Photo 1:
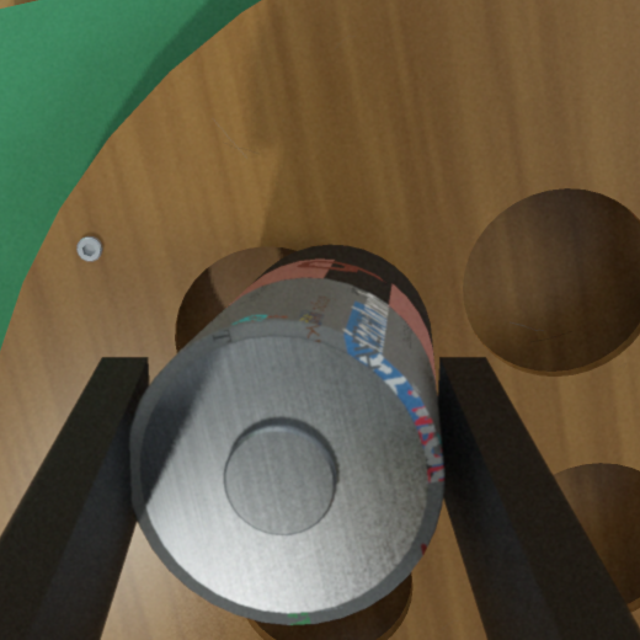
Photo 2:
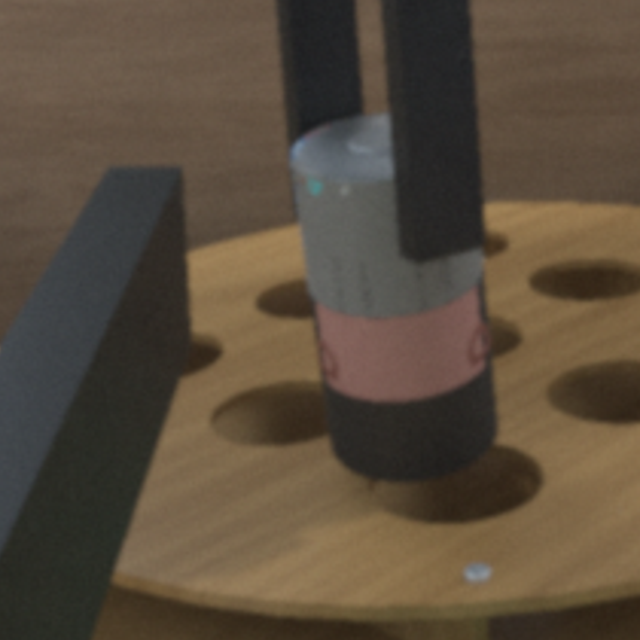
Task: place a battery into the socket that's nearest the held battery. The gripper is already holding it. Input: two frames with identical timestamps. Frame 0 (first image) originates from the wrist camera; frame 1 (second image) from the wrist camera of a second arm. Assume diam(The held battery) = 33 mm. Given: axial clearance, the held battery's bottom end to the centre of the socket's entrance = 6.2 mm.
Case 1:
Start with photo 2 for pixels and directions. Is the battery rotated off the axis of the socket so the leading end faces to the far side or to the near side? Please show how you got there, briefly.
If it were straight, the battery would be seen about 65° from end-on
It's seen about 57° from end-on
Its rear end leans 65 - 57 = 8° to the near side, so its leading end points to the far side
So: Far side
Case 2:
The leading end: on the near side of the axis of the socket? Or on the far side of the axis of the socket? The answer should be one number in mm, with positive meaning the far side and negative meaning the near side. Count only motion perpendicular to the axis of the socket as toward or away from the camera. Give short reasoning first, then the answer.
Photo 2: leading end at (414, 433), socket at (456, 480)
Photo 1: leading end at (333, 341), socket at (269, 339)
Let g be the gap along the axis, d the offset away from photo 2's camera, and s the offset to the right in photo 2
s ≈ -7.3 mm
In photo 2 it looks 9.3 mm out along the axis: 0.89 g + 0.45 d + 0.01 s = 9.3
In photo 1 it looks 10.7 mm across the axis (right is positive): 0.93 d - 0.37 s = 10.7
Solving: g = 6.2 mm, d = 8.6 mm
So: 8.6
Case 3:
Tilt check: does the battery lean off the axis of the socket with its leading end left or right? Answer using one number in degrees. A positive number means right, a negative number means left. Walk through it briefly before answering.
Leading end at (414, 433)
50 mm back along its center line: (387, 199)
If it were straight, that would be at (395, 185)
The difference has a component of 8.8 px left
At about 5.37 px/mm, that's 8.8 / 5.37 = 1.6 mm
Its rear end leans asin(1.6 / 50) = 2° that way, so its leading end points right
So: 2
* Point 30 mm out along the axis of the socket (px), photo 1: (258, 407)
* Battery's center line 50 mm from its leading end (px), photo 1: (294, 441)
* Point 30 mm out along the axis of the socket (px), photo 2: (445, 330)
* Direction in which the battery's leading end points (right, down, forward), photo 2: [0.10, 0.94, 0.32]
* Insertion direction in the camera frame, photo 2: [0.07, 0.98, 0.18]
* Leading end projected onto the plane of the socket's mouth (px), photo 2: (416, 462)
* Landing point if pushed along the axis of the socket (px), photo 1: (332, 329)
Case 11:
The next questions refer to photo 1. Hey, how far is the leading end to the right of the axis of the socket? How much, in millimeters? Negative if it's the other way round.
11.0
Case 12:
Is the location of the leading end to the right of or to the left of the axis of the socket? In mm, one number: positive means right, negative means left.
11.0
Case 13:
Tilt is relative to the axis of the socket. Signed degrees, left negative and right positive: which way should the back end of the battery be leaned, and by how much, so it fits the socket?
+6°
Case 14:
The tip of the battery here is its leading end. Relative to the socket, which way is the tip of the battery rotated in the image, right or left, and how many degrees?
Right, 6 degrees
